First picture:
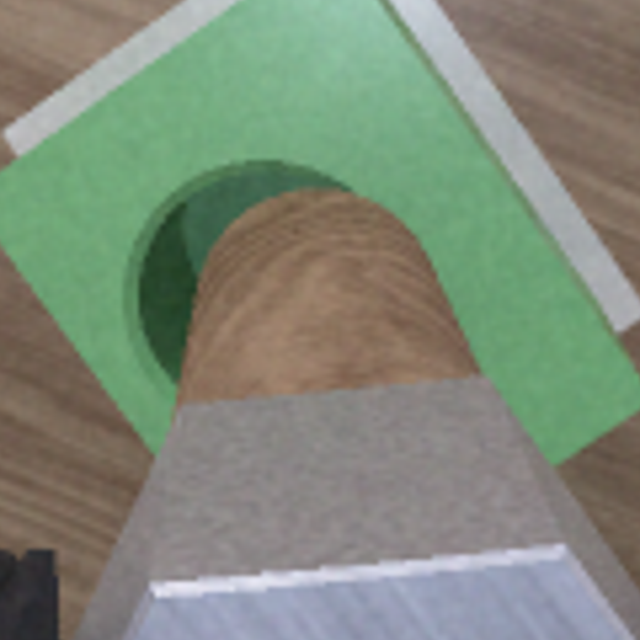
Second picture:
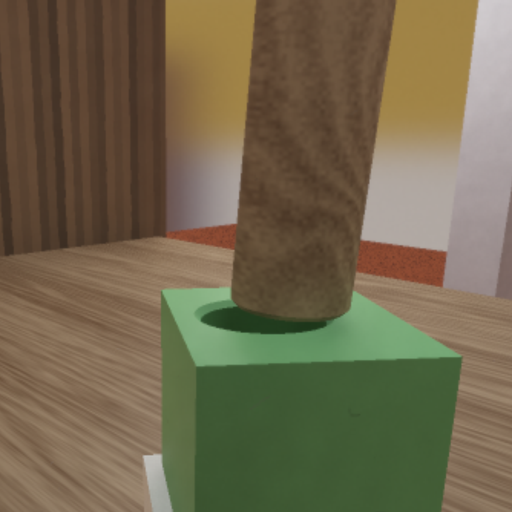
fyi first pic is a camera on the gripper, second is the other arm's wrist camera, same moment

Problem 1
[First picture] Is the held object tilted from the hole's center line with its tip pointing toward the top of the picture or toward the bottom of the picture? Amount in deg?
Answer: 0°
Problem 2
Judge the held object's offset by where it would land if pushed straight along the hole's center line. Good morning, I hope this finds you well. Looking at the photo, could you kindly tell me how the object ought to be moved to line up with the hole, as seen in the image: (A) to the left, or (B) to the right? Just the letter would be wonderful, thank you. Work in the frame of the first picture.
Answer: A
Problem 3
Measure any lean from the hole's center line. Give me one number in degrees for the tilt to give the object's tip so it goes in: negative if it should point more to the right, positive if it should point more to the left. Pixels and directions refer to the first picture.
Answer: -4°
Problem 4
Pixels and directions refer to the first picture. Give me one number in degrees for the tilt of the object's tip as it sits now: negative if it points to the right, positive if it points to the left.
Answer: +4°
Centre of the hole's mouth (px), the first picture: [264, 302]
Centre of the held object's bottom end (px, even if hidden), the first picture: [317, 306]
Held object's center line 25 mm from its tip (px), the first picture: [323, 356]
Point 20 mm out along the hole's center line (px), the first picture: [252, 339]
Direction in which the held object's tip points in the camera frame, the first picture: [-0.03, -0.13, 0.99]
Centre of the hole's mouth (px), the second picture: [263, 314]
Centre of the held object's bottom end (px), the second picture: [288, 305]
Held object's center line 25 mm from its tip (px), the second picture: [300, 205]
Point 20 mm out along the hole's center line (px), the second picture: [266, 236]
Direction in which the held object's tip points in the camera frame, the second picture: [-0.04, 0.94, 0.34]
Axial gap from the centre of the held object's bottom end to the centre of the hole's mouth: 3.0 mm
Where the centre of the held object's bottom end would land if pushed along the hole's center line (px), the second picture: [288, 317]
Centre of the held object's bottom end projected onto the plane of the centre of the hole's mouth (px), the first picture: [318, 301]
